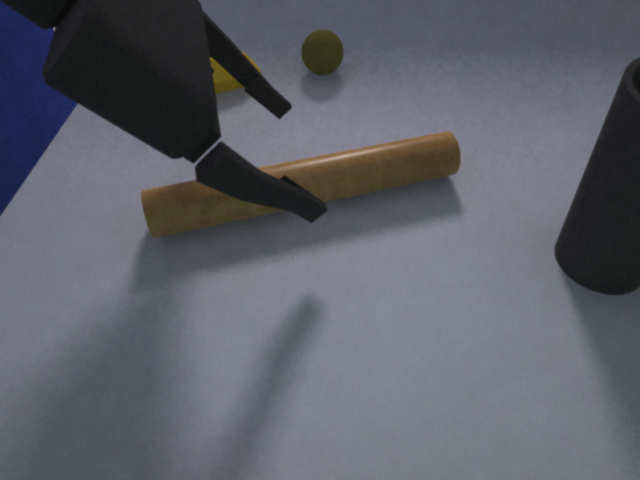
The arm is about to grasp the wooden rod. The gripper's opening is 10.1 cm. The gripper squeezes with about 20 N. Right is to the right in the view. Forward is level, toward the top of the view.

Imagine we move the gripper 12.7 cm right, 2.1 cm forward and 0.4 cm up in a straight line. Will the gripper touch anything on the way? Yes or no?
No
